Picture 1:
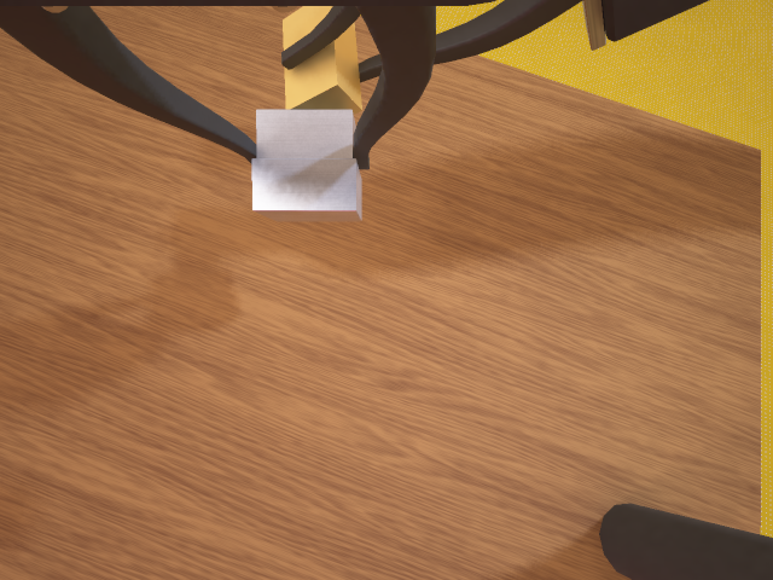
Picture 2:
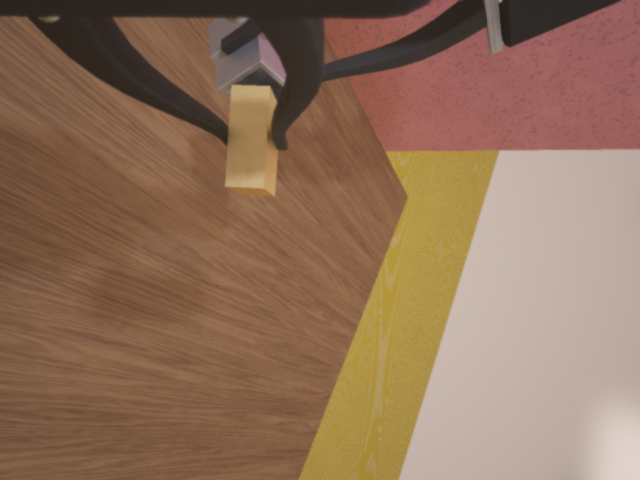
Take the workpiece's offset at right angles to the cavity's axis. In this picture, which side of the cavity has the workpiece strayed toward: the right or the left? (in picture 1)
It has strayed toward the right.
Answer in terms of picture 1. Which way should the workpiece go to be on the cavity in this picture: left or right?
left
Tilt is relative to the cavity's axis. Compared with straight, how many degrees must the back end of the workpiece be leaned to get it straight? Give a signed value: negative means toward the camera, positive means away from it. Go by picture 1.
-17°
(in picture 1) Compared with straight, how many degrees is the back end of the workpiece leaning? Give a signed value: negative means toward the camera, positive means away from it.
+17°
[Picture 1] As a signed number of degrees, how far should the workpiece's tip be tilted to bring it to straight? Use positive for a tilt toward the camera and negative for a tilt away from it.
-17°
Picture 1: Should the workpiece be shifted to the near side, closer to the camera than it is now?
No
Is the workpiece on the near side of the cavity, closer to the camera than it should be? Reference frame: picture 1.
Yes
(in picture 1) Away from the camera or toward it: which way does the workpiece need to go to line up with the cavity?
away
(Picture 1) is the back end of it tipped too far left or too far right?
left
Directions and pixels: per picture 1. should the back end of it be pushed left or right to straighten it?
right
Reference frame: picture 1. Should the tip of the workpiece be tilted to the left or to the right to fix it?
The tip should be tilted to the left.
